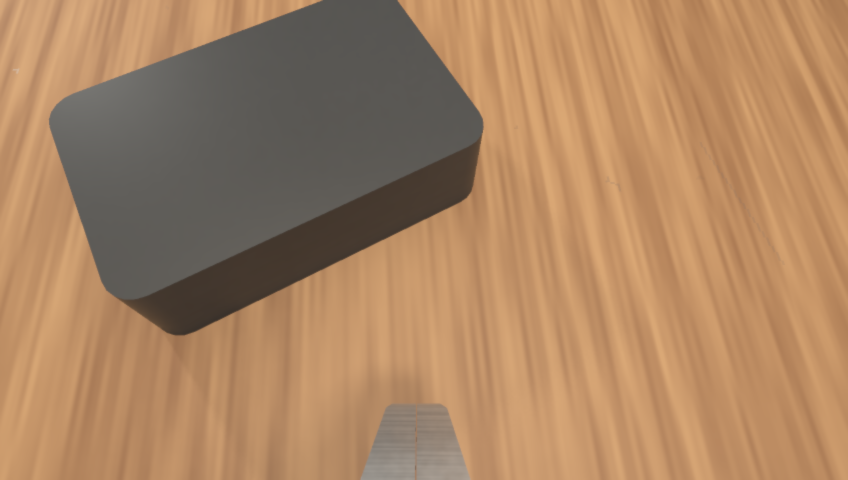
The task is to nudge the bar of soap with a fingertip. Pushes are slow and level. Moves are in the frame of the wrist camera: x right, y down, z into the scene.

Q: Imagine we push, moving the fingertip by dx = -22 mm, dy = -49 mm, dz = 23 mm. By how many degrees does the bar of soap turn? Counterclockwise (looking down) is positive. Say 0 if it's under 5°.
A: 8
